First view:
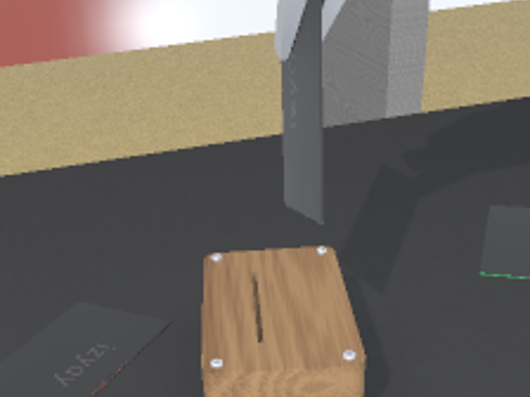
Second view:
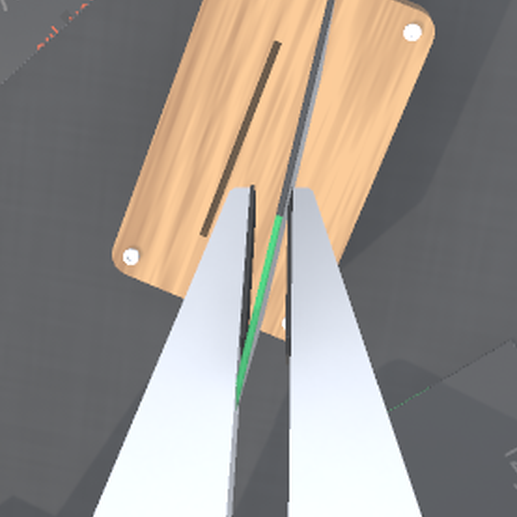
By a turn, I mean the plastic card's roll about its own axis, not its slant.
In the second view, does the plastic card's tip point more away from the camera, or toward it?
away

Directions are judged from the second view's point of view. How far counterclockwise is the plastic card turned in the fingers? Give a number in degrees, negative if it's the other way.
-13

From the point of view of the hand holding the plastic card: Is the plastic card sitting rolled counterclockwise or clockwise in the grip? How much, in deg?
13° clockwise
